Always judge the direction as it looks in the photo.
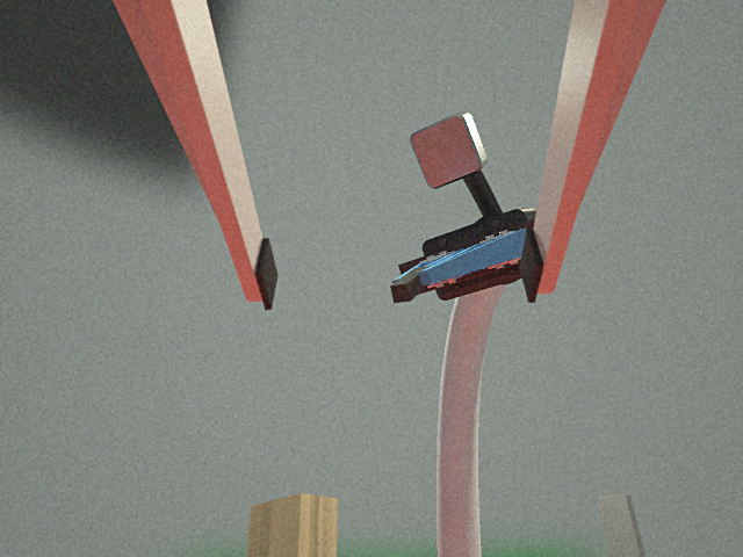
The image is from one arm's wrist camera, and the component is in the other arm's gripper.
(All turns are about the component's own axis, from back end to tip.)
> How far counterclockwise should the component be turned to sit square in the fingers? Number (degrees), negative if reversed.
+10
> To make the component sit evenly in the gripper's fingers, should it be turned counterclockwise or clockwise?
counterclockwise
